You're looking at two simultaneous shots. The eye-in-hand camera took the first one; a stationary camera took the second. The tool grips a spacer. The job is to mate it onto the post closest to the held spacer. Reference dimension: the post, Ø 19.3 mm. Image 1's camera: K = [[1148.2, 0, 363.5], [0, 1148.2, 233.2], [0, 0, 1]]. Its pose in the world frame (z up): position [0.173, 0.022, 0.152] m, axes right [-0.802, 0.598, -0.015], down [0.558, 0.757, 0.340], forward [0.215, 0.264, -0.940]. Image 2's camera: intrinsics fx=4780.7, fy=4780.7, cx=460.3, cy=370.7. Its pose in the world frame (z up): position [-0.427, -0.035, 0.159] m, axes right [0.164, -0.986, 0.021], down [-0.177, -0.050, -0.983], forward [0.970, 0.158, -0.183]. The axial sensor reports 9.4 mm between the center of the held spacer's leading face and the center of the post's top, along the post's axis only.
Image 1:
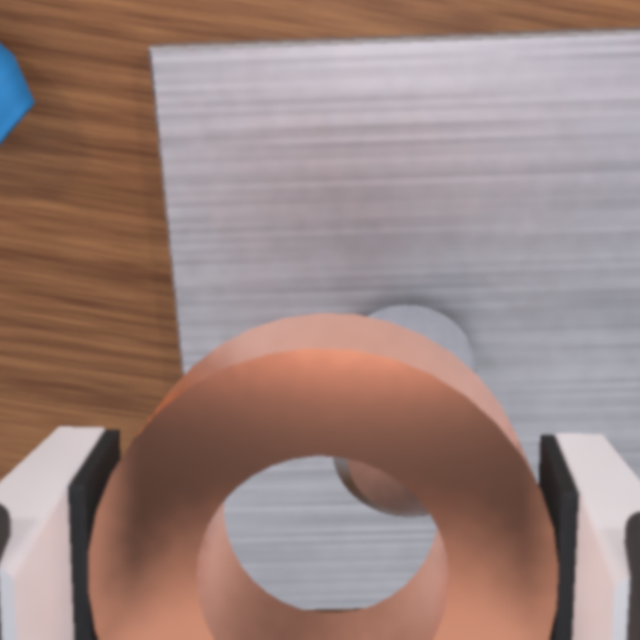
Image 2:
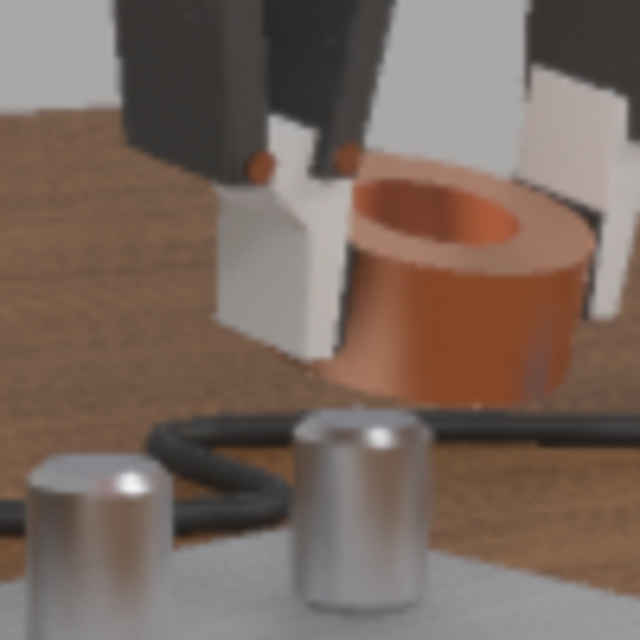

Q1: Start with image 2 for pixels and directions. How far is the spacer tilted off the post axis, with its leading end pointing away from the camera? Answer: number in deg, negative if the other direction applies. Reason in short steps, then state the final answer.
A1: If it were straight, the spacer would be seen about 80° from end-on
It's seen about 70° from end-on
Its back end leans 80 - 70 = 10° closer to the camera, so its leading end points farther from the camera
Answer: 10
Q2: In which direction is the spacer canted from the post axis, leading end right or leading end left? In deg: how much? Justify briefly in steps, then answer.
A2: Leading end at (407, 343)
10 mm back along its center line: (420, 277)
If it were straight, that would be at (408, 273)
The difference has a component of 11.7 px right
At about 7.17 px/mm, that's 11.7 / 7.17 = 1.6 mm
Its back end leans asin(1.6 / 10) = 9° that way, so its leading end points left
Answer: 9° left
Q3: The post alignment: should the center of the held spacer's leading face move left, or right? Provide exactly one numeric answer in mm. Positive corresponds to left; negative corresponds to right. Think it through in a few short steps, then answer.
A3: Leading end at (407, 343), post at (363, 418)
Gap along the axis ≈ 9.4 mm
Pushed straight on, it lands at (406, 409)
Its miss has a component of 42.9 px right
Scale that way ≈ 7.16 px/mm
Offset = 42.9 / 7.16 = 6.0 mm
Answer: 6.0
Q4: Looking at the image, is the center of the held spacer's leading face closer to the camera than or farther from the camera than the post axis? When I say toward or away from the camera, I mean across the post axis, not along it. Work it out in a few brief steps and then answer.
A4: Image 2: leading end at (407, 343), post at (363, 418)
Image 1: leading end at (330, 509), post at (410, 458)
Let g be the gap along the axis, d the offset away from image 2's camera, and s the offset to the right in image 2
s ≈ 6.0 mm
In image 2 it looks 10.6 mm out along the axis: 0.98 g + 0.19 d = 10.6
In image 1 it looks -9.3 mm across the axis (right is positive): -0.72 d - 0.69 s = -9.3
Solving: g = 9.4 mm, d = 7.2 mm
Answer: Farther
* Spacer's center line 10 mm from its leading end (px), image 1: (327, 542)
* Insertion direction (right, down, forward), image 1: [0.02, -0.34, 0.94]
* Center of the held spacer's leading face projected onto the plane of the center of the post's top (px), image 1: (334, 466)
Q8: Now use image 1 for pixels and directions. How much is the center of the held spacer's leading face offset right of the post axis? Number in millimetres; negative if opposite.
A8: -9.3
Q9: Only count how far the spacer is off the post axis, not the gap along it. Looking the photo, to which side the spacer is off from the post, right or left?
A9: Left
